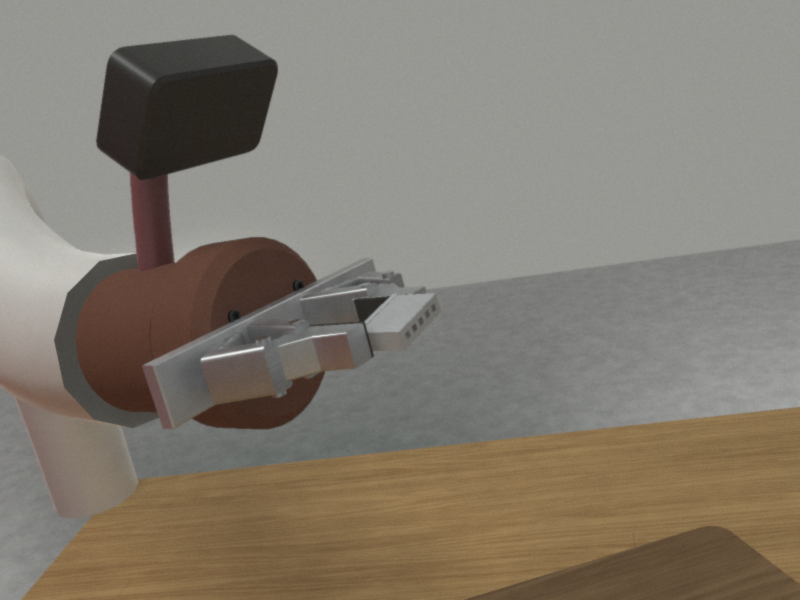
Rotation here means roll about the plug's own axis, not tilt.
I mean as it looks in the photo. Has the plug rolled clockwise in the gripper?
no

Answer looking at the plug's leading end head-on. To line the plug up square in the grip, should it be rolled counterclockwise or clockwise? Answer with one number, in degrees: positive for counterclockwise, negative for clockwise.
-11

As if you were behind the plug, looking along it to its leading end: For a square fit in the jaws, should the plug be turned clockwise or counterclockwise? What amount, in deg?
11° counterclockwise
